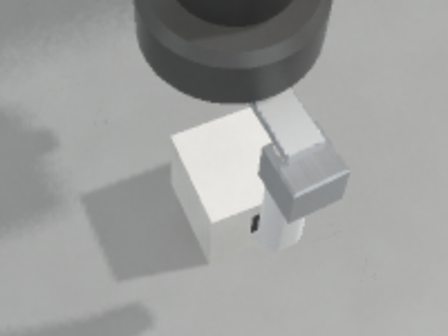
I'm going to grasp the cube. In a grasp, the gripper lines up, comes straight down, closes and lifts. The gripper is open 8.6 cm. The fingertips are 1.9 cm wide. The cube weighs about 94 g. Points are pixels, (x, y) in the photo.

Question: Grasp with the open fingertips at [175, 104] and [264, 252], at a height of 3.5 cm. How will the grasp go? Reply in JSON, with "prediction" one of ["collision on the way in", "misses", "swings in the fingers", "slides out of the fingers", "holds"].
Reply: {"prediction": "holds"}
